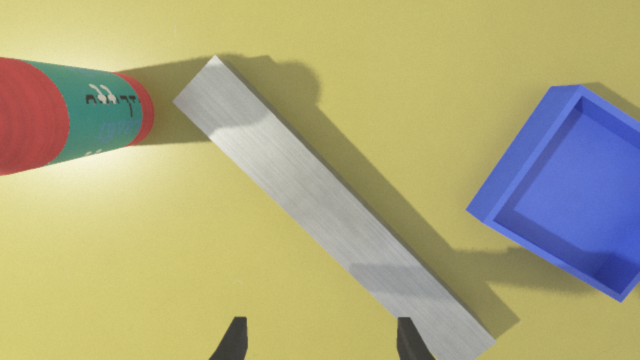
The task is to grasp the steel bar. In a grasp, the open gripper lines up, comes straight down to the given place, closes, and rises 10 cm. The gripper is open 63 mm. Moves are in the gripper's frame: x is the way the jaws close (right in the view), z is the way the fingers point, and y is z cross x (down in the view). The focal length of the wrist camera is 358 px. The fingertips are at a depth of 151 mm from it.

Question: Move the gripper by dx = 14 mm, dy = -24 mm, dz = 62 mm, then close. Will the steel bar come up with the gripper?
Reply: No.

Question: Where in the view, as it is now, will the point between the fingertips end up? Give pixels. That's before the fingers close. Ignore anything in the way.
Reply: (346, 227)

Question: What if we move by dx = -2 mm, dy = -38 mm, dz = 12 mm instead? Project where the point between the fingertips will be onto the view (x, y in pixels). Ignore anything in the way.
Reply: (316, 237)

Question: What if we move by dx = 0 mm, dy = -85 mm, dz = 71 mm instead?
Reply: (322, 119)

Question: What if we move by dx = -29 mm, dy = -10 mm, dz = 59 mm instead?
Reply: (271, 253)

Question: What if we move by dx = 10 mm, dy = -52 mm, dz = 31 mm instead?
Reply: (342, 193)

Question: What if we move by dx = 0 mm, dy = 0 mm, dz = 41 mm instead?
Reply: (322, 284)

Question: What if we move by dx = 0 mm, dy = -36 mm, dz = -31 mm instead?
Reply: (322, 293)

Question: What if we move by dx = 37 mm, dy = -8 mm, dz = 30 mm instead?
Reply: (397, 281)

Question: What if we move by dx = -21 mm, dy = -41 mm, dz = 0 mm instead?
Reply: (269, 240)
